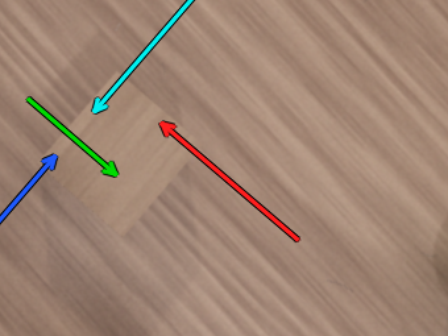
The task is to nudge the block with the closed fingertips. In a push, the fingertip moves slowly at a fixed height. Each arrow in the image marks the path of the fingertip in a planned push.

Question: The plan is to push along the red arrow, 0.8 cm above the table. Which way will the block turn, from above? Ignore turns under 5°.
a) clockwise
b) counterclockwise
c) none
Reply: b
